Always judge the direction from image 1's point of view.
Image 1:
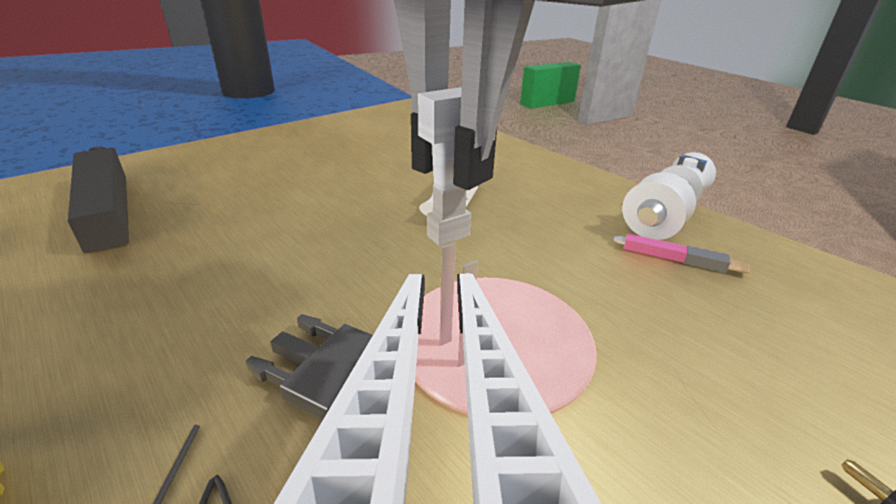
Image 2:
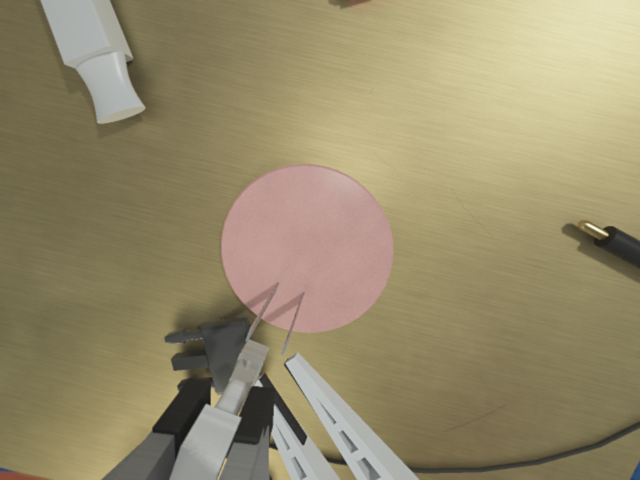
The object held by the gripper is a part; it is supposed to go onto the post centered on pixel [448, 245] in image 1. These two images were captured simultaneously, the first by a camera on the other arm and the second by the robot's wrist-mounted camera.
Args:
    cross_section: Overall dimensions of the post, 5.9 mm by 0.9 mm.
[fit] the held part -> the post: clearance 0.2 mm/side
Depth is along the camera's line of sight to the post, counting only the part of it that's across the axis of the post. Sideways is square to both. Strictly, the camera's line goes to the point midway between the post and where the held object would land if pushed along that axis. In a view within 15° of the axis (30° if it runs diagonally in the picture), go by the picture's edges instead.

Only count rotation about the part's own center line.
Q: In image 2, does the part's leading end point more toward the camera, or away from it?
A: away

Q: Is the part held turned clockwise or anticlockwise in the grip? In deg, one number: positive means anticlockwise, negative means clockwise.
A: -17
